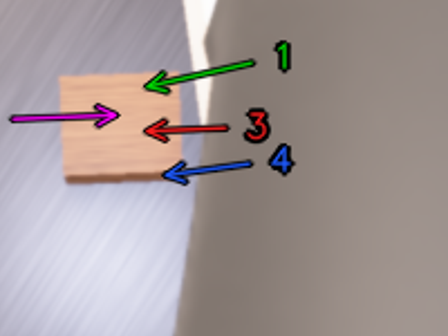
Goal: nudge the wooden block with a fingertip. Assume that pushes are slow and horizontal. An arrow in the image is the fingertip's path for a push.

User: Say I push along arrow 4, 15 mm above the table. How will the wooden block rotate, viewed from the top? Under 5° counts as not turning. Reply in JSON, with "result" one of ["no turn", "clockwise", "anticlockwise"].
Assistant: {"result": "clockwise"}
